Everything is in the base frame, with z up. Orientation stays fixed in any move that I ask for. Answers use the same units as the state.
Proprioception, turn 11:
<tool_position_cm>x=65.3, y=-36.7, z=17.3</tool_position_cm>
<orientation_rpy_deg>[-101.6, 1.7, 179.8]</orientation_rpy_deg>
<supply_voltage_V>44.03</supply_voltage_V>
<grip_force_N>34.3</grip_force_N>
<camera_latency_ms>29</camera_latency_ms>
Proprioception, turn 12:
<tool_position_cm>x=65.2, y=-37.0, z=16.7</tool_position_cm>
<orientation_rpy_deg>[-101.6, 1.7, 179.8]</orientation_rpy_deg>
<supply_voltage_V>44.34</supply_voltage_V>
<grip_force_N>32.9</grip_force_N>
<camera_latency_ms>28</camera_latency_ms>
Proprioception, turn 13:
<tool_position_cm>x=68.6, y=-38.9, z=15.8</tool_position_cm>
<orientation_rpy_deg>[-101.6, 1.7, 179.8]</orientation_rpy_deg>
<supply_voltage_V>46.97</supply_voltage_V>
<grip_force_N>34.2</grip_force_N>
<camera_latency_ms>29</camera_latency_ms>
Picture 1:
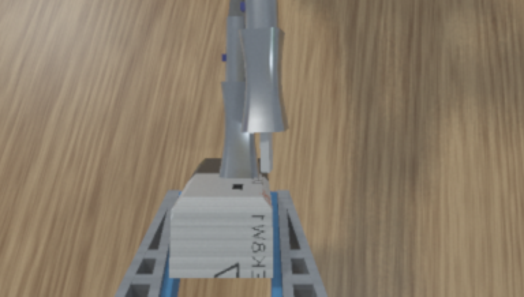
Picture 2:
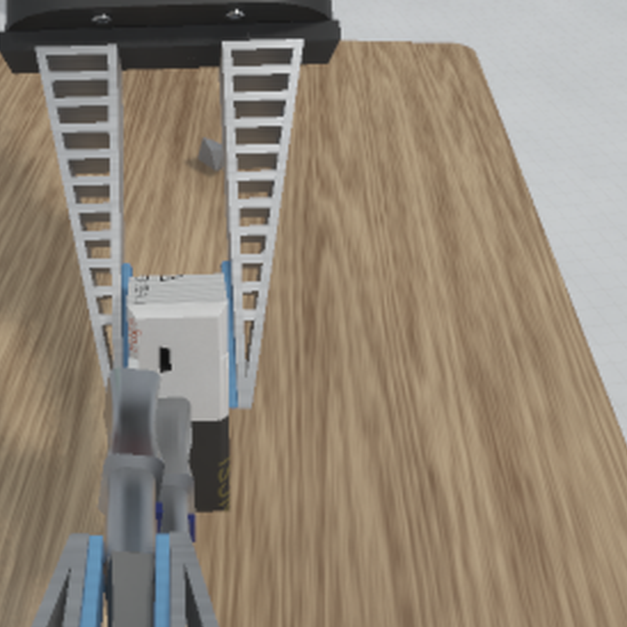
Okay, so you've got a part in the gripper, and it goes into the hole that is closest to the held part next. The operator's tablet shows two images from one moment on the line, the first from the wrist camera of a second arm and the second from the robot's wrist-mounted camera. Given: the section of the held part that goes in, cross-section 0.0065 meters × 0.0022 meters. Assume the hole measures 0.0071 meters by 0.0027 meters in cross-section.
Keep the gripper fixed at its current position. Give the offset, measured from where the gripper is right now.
x=0.0, y=0.0, z=0.0
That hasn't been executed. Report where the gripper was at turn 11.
x=65.3, y=-36.7, z=17.3
